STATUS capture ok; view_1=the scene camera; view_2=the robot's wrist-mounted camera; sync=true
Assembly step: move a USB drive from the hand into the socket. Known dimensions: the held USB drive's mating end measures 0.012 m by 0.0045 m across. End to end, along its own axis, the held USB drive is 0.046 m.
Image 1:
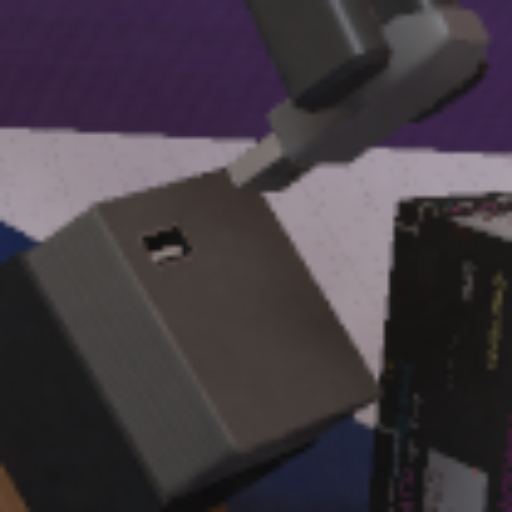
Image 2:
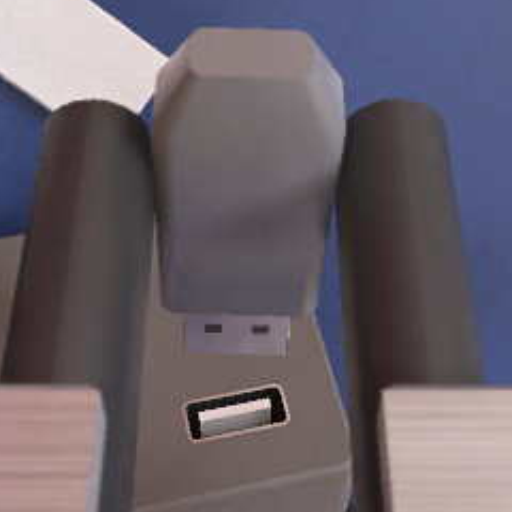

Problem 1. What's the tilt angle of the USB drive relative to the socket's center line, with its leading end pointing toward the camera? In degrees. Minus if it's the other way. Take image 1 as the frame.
-2
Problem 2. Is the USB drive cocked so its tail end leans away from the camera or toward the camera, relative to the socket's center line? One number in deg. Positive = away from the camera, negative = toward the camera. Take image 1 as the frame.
-2
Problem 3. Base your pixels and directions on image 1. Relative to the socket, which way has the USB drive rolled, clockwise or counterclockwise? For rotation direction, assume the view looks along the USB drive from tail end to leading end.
clockwise
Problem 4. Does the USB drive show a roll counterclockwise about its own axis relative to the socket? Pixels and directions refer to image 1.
no
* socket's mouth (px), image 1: [167, 245]
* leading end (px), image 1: [253, 179]
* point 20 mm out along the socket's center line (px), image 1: [257, 182]
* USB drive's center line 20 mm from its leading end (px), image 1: [343, 113]
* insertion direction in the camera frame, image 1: [-0.63, 0.50, 0.59]
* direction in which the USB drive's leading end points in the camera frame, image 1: [-0.60, 0.51, 0.62]
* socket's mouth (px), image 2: [236, 412]
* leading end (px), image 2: [235, 338]
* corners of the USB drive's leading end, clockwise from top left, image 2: [185, 320], [286, 323], [287, 356], [183, 354]
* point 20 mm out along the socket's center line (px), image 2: [233, 332]
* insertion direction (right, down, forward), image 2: [0.00, 0.65, 0.76]
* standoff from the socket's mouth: 19.8 mm
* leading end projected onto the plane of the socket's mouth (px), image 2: [237, 417]
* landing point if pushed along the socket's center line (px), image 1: [165, 241]
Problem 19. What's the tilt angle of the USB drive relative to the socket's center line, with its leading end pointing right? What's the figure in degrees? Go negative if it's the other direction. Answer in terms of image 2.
-3
